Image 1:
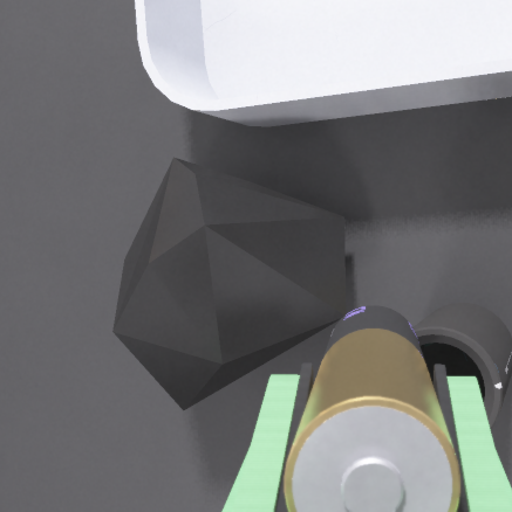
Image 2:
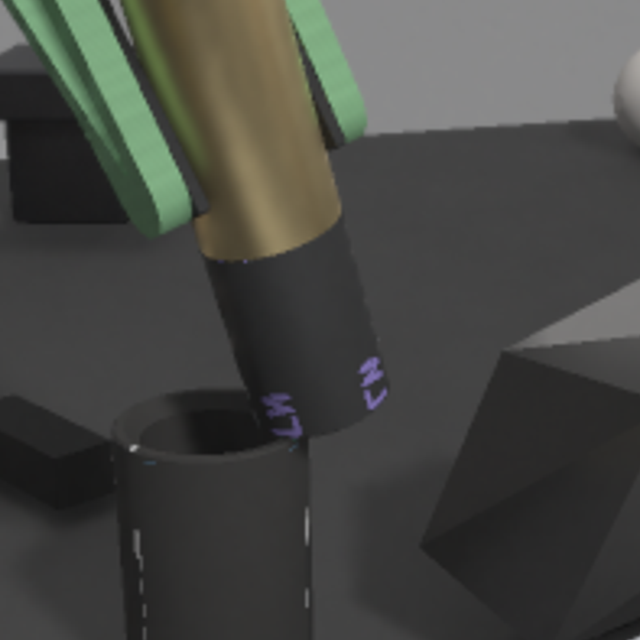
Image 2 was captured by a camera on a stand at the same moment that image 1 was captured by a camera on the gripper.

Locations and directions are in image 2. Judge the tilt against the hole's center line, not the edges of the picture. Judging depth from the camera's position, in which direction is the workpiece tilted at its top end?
Toward the camera's position
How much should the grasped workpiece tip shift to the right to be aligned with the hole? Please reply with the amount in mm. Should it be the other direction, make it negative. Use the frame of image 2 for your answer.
-14.8
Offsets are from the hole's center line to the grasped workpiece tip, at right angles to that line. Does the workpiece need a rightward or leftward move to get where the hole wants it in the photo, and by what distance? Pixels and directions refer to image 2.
Leftward, 14.8 mm
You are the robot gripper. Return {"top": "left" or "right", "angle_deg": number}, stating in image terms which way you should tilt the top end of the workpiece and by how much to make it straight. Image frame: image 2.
{"top": "right", "angle_deg": 14}
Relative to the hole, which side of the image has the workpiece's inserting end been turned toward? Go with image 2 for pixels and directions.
Right
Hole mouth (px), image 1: (436,391)
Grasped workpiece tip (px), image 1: (373,350)
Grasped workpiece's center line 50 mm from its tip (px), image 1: (372,435)
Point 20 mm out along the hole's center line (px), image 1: (415,421)
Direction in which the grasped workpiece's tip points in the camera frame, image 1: [0.00, -0.03, 1.00]
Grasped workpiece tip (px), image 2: (322,402)
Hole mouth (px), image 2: (210,421)
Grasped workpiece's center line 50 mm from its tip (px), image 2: (214,38)
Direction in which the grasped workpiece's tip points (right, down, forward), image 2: [0.25, 0.84, 0.48]
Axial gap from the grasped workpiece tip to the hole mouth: 2.4 mm
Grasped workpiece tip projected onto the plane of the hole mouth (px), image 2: (322,419)
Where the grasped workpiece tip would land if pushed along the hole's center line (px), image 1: (376,347)
